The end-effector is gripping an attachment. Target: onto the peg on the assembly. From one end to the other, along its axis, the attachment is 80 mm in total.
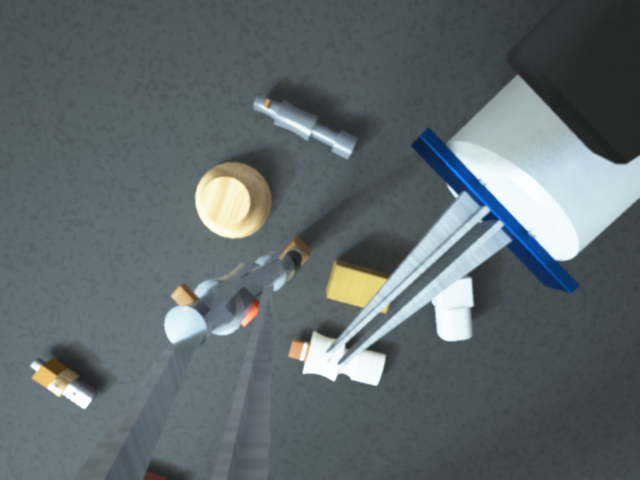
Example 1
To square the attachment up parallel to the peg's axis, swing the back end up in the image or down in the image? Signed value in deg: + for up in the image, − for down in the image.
1
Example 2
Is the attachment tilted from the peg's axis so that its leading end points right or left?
right
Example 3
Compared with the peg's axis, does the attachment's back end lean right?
no
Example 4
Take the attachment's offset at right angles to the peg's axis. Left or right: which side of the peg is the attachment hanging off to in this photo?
left
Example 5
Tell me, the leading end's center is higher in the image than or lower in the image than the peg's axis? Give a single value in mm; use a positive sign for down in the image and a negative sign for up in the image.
-8.5
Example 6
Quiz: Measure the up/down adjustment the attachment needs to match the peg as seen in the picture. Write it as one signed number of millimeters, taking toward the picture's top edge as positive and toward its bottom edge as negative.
-8.5 mm
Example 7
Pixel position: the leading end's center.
x=278, y=267
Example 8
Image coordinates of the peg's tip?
x=286, y=276
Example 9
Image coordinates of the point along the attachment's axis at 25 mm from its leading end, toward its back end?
x=259, y=279
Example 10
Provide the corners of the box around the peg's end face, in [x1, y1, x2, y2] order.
[278, 269, 293, 283]
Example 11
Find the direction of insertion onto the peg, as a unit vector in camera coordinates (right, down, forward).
[0.00, -0.15, 0.99]
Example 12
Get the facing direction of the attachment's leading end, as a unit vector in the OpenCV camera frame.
[0.22, -0.17, 0.96]
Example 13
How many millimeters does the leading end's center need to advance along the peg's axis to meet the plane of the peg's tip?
Can't tell exactly from nearly end-on: probably 6 to 26 mm. A look from the side would settle it.
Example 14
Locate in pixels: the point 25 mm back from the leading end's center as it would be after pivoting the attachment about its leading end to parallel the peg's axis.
x=272, y=278
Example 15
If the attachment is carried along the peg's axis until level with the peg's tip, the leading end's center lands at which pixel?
x=281, y=261
